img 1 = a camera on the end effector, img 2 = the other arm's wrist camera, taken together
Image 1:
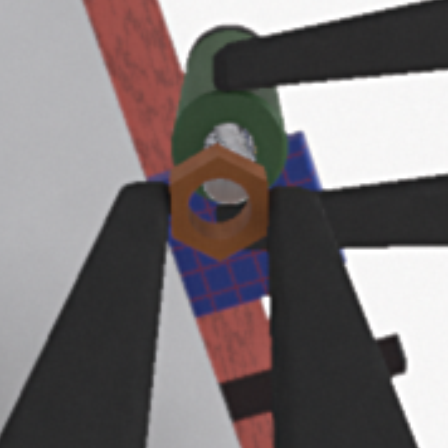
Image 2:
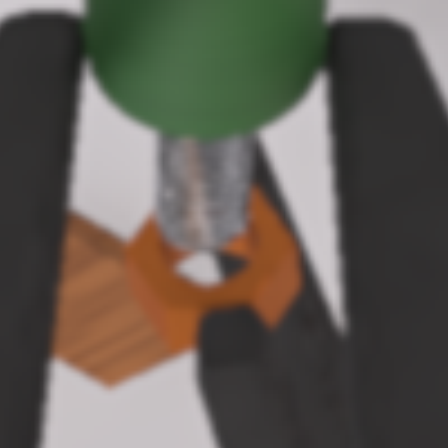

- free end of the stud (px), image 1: [229, 178]
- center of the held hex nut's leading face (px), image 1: [217, 193]
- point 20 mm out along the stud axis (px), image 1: [228, 225]
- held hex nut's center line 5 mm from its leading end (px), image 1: [219, 209]
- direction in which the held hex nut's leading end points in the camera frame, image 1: [-0.07, -0.27, 0.96]
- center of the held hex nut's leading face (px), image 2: [209, 242]
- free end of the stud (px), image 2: [202, 215]
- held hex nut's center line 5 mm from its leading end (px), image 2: [215, 288]
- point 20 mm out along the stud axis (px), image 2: [198, 384]
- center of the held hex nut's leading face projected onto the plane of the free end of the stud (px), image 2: [210, 199]
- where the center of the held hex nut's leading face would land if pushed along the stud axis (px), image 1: [217, 183]

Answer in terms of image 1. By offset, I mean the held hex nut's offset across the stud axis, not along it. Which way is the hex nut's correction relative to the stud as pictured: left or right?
Right

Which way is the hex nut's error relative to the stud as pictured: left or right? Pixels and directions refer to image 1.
Left

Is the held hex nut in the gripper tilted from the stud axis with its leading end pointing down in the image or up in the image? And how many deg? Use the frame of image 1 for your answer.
up, 5°

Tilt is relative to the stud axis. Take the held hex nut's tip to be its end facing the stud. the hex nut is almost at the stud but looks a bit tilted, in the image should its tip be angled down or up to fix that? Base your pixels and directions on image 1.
its tip should be angled down.

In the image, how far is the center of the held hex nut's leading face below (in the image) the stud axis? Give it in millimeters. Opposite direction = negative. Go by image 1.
0.5

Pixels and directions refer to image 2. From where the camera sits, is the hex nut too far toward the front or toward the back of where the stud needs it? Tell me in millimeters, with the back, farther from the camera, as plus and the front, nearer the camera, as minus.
+1.2 mm
